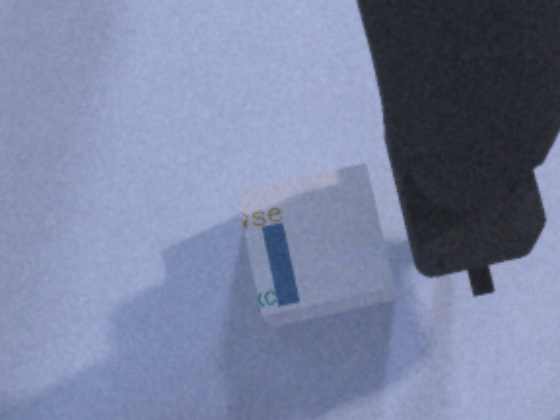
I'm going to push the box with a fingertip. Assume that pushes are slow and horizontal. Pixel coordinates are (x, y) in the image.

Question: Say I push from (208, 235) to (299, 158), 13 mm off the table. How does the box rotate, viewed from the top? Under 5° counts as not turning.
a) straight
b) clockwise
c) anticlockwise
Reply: b
